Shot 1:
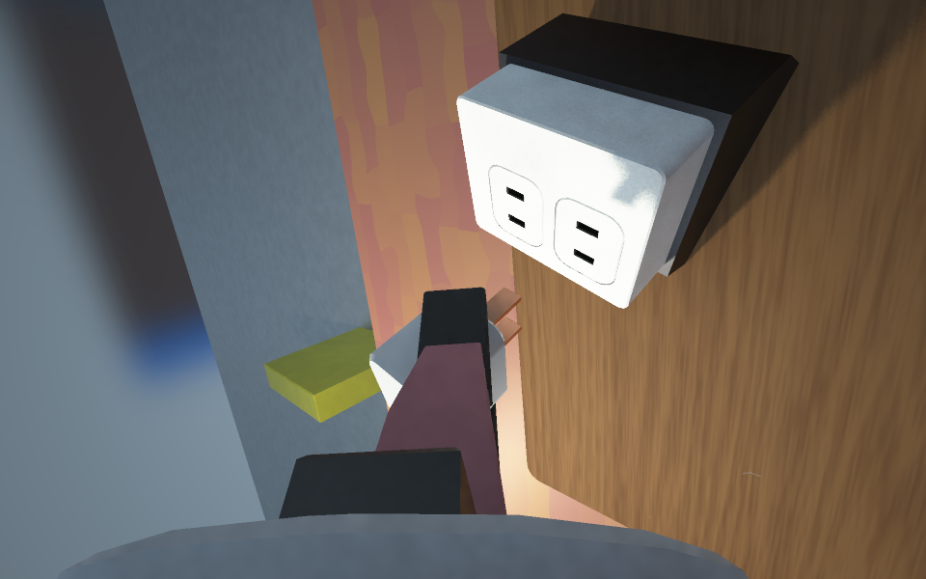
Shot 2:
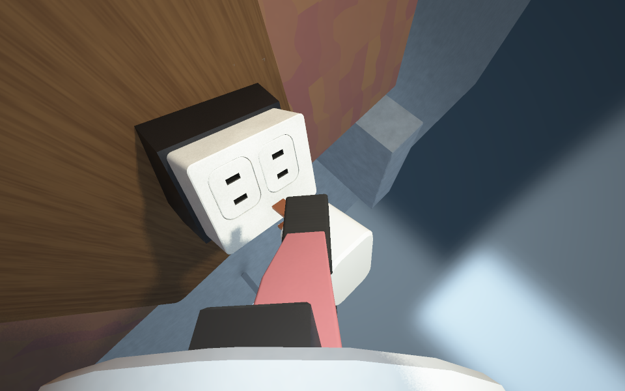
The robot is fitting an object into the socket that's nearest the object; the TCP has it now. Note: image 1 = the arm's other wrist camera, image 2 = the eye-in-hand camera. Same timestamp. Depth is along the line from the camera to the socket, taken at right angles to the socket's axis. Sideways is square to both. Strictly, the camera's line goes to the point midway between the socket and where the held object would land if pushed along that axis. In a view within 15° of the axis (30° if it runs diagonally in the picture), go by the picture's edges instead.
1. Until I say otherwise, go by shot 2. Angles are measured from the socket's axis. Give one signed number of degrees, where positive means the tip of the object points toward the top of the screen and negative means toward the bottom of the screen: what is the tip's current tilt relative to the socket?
7

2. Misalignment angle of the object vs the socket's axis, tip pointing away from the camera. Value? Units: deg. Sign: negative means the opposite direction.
-5

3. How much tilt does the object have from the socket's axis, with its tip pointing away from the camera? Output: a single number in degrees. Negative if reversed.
-5

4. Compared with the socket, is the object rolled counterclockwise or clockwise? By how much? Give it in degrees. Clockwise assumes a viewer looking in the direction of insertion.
Counterclockwise, 4°

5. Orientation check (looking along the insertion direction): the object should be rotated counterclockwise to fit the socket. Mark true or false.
False

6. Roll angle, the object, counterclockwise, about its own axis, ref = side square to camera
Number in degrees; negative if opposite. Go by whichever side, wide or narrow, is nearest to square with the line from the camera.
-24

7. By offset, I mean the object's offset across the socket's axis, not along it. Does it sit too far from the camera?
Yes.

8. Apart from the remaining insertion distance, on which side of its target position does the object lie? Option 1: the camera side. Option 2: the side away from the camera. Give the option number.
2
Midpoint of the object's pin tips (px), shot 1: [513, 308]
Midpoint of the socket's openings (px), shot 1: [585, 243]
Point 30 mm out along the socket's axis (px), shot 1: [525, 302]
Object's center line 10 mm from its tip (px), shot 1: [492, 328]
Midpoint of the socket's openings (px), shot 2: [237, 189]
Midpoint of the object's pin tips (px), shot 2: [280, 212]
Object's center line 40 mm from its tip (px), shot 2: [347, 267]
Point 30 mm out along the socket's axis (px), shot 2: [272, 210]
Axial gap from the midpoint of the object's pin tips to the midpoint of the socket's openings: 34 mm
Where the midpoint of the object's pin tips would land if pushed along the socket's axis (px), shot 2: [239, 188]
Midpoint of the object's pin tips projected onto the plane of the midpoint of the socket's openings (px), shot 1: [582, 241]

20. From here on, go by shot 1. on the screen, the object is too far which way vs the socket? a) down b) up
b

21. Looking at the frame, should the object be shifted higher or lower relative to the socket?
Lower
